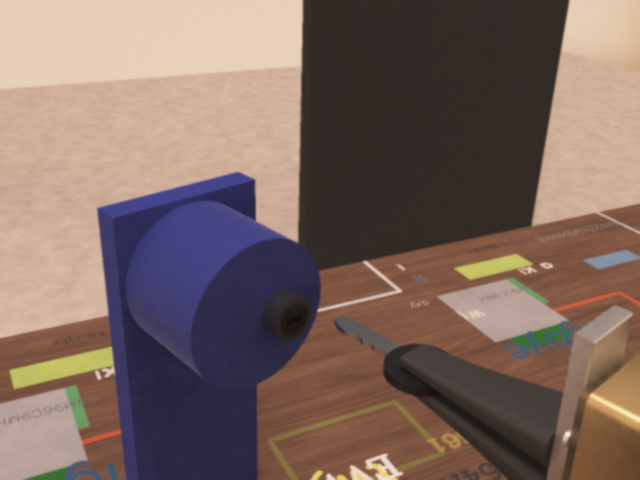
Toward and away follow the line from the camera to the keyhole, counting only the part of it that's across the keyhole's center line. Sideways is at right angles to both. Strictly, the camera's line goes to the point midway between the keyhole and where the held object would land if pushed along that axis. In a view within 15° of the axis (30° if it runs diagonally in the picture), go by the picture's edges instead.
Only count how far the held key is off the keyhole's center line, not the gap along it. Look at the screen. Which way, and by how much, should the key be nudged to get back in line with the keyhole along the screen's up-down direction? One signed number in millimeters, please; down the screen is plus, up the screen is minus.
+8.4 mm
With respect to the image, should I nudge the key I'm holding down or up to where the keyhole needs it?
down
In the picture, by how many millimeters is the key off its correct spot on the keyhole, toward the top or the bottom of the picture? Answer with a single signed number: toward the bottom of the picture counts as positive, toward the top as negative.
-8.4 mm
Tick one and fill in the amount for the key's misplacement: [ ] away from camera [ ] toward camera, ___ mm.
Away from camera, 9.9 mm
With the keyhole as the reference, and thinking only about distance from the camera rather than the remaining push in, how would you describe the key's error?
Further from the camera than the target
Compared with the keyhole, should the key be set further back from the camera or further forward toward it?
Further forward
